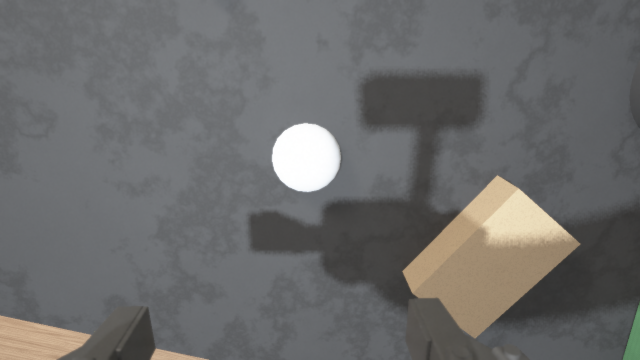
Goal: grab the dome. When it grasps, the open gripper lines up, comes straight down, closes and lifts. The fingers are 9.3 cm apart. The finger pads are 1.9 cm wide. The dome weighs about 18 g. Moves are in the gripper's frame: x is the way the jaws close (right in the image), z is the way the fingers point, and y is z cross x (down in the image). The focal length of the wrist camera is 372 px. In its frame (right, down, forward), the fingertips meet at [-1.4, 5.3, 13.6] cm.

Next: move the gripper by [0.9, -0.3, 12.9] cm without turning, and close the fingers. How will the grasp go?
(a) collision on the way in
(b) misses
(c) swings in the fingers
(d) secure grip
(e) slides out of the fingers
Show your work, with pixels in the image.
Open fingertips: [237, 194] and [371, 192]
Their height above the table: 1.2 cm
Way in: clear.
The fingers overlap it by 0.8 cm from their tips.
They meet a corner or a slope.
That's too steep for friction to hold.
Answer: e
